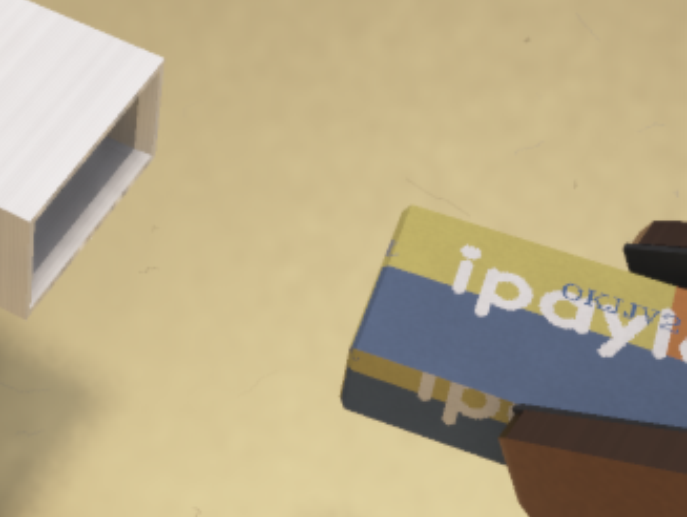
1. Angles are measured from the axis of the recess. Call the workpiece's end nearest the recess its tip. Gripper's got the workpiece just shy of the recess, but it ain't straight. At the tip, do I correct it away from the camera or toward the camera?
Away
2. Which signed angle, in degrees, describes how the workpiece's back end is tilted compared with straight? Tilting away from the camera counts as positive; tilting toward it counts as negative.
+5°
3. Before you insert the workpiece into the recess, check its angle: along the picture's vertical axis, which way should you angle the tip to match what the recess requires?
Up
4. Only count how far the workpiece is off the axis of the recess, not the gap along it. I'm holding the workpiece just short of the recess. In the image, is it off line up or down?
up
